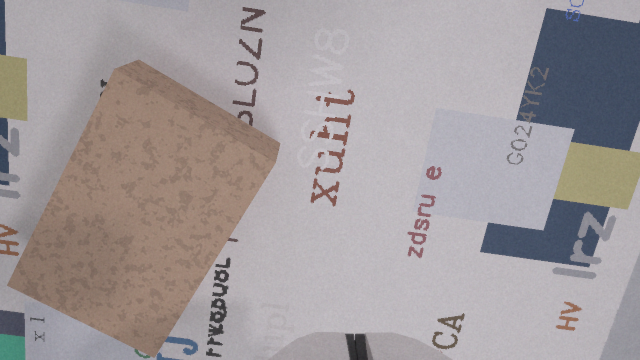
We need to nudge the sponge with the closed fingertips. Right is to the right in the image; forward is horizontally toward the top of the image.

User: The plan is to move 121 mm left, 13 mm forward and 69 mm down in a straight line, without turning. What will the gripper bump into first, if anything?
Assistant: Nothing
